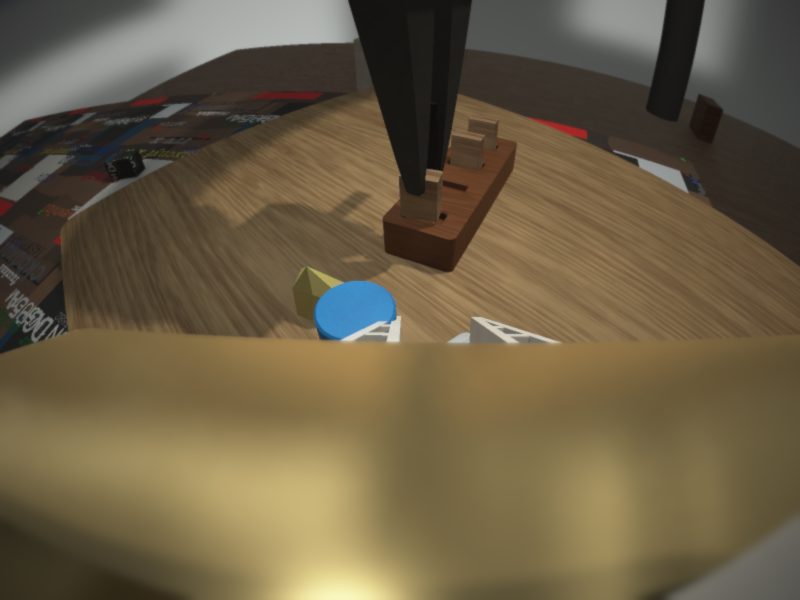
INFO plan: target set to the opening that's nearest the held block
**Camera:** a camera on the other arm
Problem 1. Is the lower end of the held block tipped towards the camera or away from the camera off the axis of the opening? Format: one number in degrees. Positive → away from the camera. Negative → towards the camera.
+5
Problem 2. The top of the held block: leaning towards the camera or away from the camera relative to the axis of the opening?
Towards
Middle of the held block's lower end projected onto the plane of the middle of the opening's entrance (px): (420, 217)
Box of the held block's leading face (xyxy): [400, 204, 441, 222]
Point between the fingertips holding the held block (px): (424, 185)
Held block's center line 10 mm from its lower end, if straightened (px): (421, 197)
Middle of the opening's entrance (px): (424, 214)
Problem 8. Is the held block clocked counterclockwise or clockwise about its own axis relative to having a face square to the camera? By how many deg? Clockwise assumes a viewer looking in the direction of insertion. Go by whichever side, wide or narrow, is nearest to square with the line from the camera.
Clockwise, 16°
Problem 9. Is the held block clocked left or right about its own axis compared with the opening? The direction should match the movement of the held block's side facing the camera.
Right
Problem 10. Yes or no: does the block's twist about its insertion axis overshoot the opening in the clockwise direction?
No
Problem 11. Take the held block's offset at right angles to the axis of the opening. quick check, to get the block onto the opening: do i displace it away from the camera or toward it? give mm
away from the camera, 3.2 mm
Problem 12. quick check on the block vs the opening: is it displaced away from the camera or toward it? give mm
toward the camera, 3.2 mm
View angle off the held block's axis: 50°
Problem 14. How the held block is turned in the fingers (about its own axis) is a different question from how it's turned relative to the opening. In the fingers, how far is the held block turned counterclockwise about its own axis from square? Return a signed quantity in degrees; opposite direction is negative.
+12
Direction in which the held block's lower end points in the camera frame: [0.04, 0.62, 0.79]
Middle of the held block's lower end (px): (420, 213)
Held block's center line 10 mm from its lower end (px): (420, 198)
